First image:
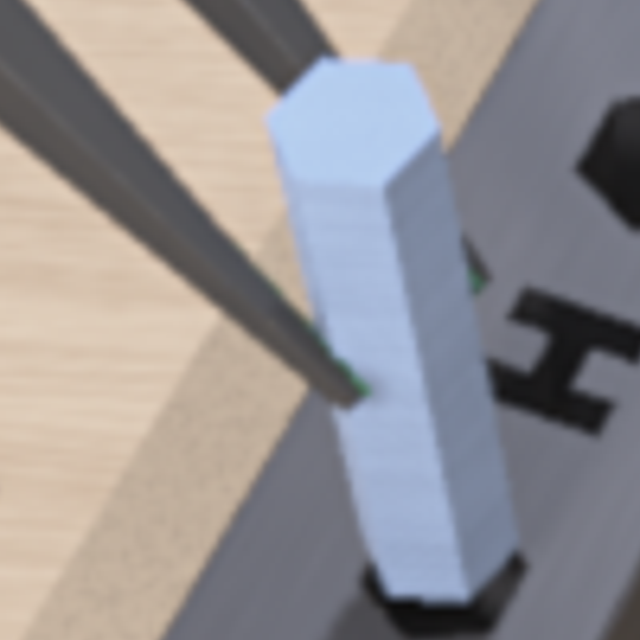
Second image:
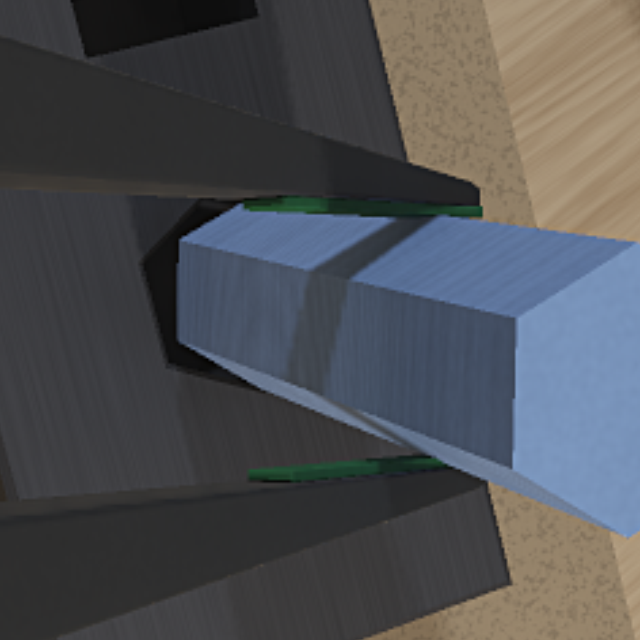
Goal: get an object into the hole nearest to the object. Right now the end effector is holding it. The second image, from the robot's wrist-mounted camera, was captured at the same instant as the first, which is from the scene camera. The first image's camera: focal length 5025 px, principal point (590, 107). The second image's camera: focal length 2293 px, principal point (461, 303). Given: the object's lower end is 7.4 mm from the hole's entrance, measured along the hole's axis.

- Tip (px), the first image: (440, 539)
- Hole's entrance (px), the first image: (443, 574)
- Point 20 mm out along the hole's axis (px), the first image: (437, 482)
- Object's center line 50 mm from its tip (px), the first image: (390, 302)
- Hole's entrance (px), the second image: (239, 290)
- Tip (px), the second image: (261, 289)
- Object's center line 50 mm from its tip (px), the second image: (444, 339)
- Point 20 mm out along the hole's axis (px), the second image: (309, 293)
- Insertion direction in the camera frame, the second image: [-0.43, -0.02, 0.90]
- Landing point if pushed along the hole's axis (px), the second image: (236, 288)
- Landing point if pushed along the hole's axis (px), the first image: (442, 572)

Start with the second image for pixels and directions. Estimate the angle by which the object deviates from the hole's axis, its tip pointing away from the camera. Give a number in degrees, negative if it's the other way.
2.9

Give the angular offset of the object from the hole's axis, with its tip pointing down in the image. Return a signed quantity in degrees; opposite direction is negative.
-3.8

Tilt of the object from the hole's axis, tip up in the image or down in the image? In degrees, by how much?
Up, 3.8°

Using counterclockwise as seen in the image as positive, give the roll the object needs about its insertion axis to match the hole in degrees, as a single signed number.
15.0

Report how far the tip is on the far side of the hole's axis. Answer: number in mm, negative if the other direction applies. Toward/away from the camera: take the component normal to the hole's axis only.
-0.3
